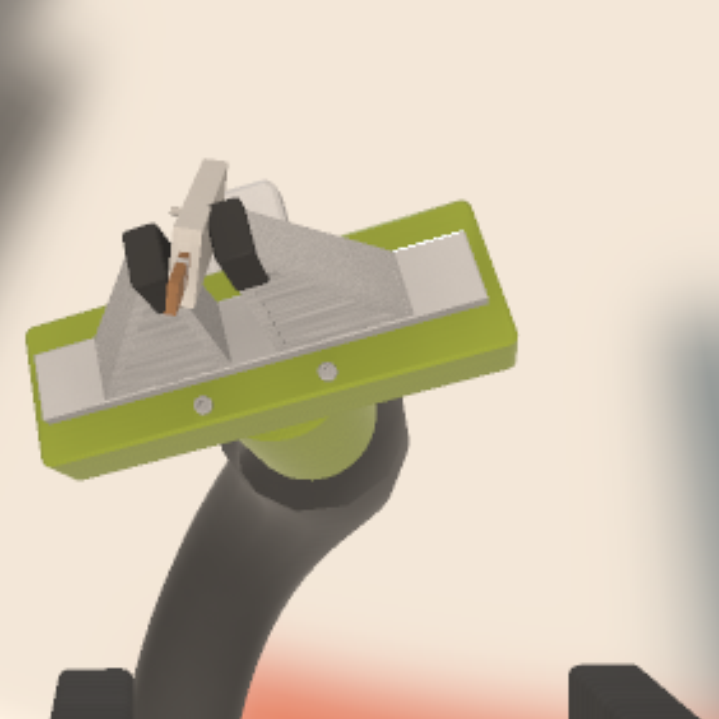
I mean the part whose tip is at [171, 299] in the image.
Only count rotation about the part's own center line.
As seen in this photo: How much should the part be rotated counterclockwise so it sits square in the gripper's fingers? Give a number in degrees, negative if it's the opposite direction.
25

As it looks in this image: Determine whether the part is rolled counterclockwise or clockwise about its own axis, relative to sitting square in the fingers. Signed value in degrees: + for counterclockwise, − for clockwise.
-25

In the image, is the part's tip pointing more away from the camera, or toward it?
toward
